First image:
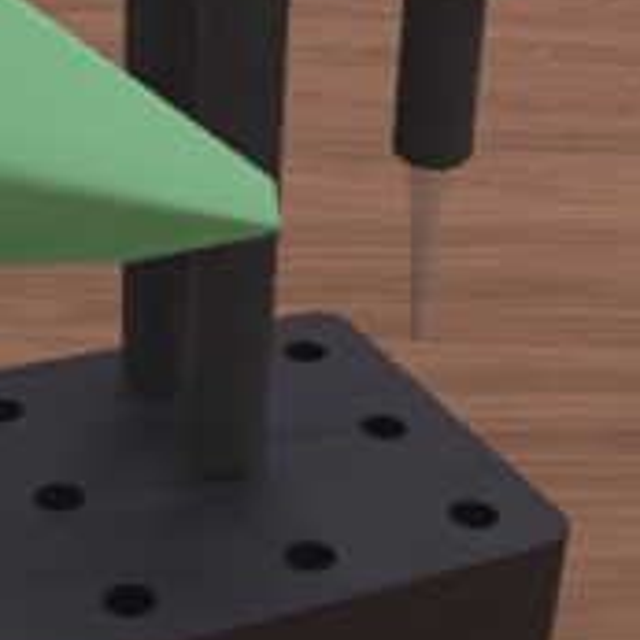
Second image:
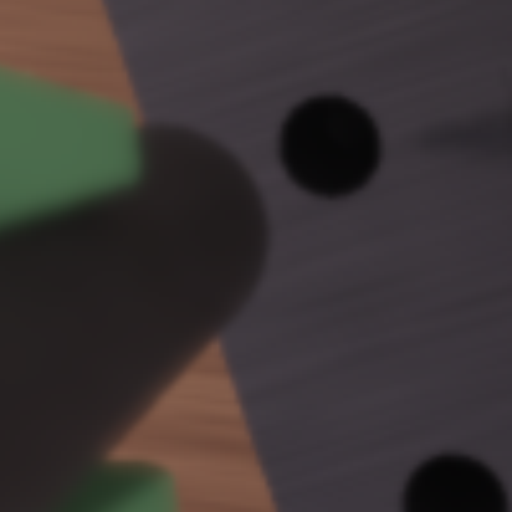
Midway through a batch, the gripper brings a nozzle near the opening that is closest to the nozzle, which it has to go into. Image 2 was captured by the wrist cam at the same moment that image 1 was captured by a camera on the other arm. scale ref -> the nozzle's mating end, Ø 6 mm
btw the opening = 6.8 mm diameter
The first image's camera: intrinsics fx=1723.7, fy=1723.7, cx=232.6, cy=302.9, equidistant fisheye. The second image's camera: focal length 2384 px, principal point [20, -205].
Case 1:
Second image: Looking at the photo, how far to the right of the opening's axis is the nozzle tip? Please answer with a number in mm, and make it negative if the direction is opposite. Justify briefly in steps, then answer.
Tip at [244, 172], opening at [329, 146]
Gap along the axis ≈ 13.8 mm
Pushed straight in, it lands at [275, 150]
Its miss has a component of 54.0 px left
Scale that way ≈ 15.28 px/mm
Offset = 54.0 / 15.28 = 3.5 mm
Final answer: -3.5
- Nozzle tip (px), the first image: [415, 338]
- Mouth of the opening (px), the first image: [383, 427]
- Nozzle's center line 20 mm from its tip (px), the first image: [427, 204]
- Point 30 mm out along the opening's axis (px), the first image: [399, 231]
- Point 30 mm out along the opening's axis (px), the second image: [265, 200]
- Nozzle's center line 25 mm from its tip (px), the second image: [170, 226]
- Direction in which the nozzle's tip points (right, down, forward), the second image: [0.24, 0.05, 0.97]
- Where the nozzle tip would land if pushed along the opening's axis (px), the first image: [407, 425]
